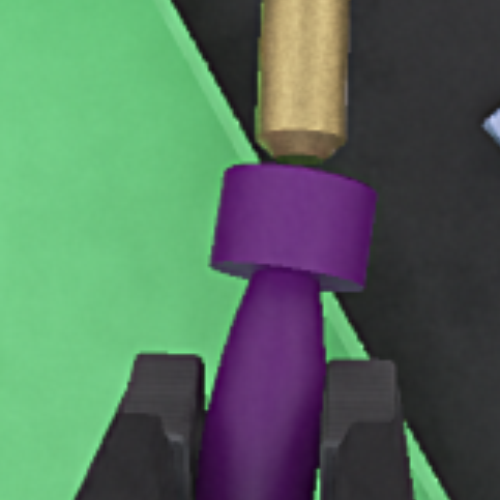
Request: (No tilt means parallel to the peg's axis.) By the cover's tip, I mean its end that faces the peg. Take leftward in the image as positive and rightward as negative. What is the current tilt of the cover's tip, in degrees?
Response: -7°
